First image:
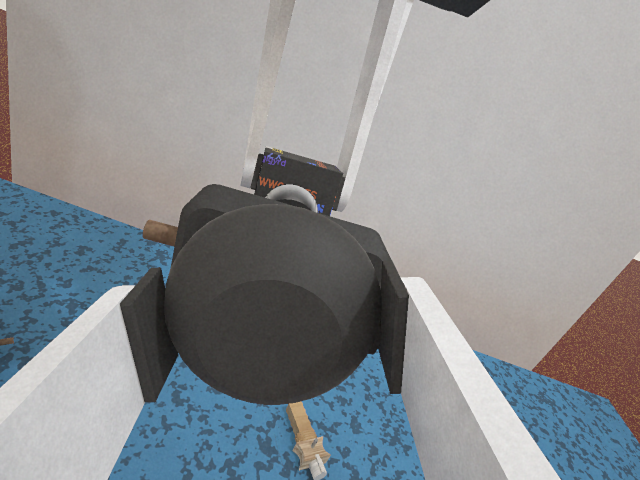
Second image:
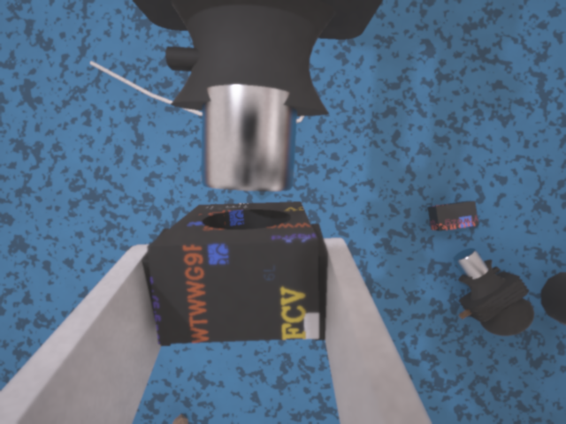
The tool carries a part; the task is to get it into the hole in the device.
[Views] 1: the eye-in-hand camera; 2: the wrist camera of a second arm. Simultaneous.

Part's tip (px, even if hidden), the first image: (289,211)
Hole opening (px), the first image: (289,210)
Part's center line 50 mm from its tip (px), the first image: (281,264)
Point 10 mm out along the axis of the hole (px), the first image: (290,216)
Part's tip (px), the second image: (247,187)
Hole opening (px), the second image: (247,218)
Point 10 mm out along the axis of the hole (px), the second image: (245,180)
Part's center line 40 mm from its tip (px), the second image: (253,18)
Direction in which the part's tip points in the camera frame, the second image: [-0.05, 0.99, 0.13]
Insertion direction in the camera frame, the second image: [0.03, 0.98, 0.20]
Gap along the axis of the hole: 8 mm
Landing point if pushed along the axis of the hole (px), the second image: (249,219)
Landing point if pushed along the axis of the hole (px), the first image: (288,206)
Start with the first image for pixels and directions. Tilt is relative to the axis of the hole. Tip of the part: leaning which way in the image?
Right
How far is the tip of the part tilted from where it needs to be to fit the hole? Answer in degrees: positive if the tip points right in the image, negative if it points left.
+6°
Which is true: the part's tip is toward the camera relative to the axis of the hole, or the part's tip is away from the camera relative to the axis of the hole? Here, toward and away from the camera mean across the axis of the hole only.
Toward
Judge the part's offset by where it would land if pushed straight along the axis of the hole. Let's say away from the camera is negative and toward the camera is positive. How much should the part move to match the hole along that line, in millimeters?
-2 mm
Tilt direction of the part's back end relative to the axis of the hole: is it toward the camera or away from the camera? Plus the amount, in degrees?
Away, 2 degrees
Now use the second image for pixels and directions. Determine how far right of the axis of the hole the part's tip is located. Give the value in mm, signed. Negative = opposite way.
0
